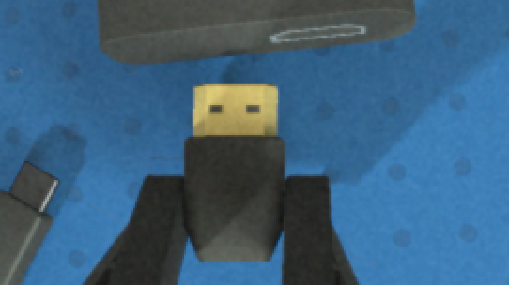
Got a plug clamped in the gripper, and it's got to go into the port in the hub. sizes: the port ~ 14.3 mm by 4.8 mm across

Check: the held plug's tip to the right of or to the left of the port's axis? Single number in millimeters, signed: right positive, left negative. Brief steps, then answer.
Leading end at x=235, y=86, port at x=317, y=32
Gap along the axis ≈ 7.0 mm
Pushed straight in, it lands at x=232, y=46
Its miss has a component of 85.7 px left
Scale that way ≈ 5.95 px/mm
Offset = 85.7 / 5.95 = 14.4 mm
Final answer: -14.4
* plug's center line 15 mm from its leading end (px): x=234, y=174
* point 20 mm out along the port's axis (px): x=328, y=151
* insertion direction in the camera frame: [-0.09, -0.99, 0.14]
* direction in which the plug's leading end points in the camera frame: [0.00, -0.99, 0.12]
